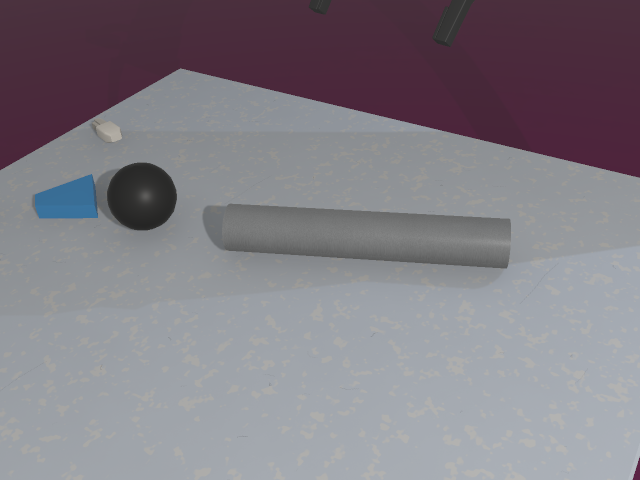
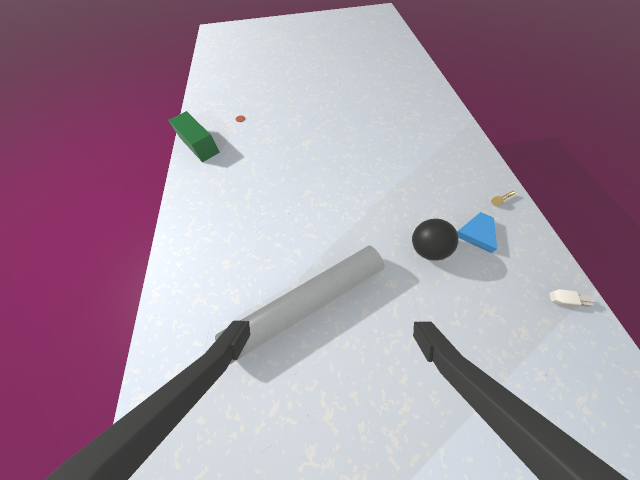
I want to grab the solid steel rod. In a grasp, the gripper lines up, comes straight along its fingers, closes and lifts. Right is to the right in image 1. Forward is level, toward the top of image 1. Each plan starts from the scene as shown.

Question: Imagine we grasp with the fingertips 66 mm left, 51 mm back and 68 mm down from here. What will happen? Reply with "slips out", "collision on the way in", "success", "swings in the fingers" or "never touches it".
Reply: never touches it

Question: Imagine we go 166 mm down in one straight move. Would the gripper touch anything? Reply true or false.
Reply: true
